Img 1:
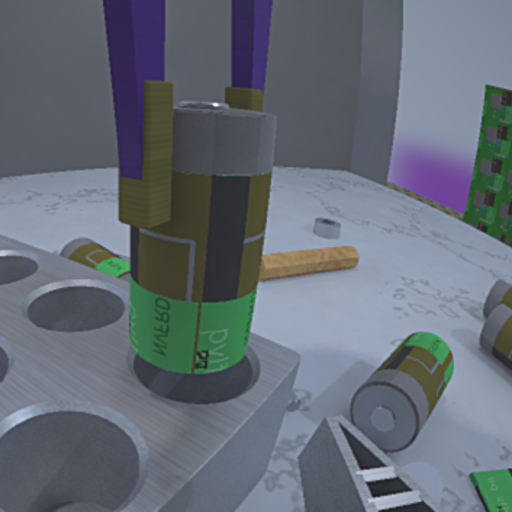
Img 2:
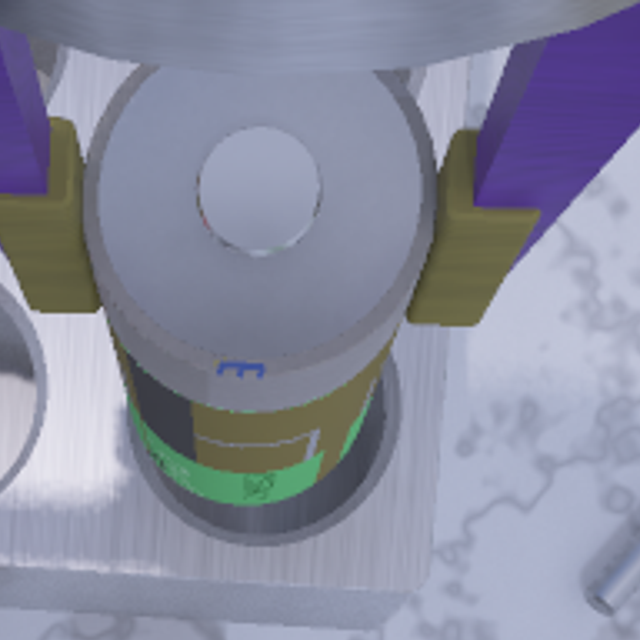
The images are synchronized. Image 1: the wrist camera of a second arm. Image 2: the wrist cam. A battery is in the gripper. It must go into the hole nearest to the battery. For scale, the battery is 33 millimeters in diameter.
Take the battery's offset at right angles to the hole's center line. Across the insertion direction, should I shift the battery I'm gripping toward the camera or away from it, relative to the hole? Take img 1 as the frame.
I should shift it away from the camera.
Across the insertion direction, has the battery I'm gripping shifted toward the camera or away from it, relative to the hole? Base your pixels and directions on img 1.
It has shifted toward the camera.
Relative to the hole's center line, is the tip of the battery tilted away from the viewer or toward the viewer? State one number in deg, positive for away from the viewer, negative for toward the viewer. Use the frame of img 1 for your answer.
0
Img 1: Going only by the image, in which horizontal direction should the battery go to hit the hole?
Rightward
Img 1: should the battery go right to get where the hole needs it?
yes
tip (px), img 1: (188, 338)
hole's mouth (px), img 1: (194, 359)
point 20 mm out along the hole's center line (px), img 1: (200, 297)
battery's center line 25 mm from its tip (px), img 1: (195, 254)
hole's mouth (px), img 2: (263, 408)
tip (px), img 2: (248, 384)
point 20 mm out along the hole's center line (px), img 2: (267, 366)
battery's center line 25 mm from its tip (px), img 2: (251, 324)
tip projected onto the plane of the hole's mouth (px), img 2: (247, 400)
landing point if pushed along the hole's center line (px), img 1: (186, 361)
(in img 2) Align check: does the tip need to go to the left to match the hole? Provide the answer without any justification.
no
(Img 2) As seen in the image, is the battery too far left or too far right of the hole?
Too far left
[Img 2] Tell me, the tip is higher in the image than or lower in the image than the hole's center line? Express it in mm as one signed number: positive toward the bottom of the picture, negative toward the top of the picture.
-1
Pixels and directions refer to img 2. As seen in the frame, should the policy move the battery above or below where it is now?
Below
